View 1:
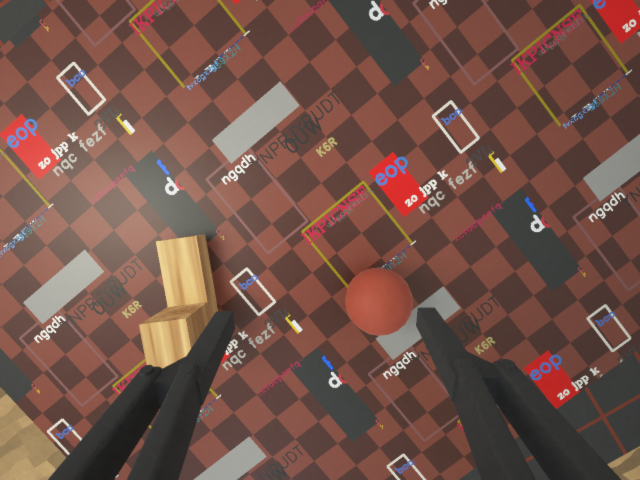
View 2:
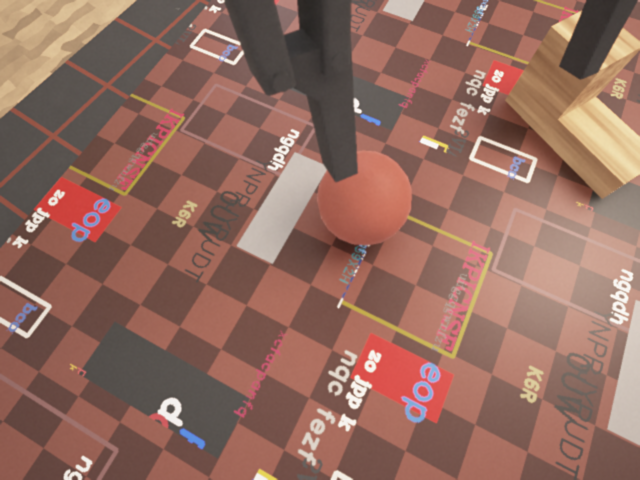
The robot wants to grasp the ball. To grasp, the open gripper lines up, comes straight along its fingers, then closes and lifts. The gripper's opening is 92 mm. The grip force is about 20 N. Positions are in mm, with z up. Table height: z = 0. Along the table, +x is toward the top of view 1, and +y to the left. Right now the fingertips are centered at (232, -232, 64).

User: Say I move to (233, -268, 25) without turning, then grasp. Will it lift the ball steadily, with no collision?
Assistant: Yes

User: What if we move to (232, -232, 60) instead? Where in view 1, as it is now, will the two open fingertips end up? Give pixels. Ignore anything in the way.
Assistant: (236, 317) and (414, 314)

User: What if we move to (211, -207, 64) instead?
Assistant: (185, 360) and (365, 357)
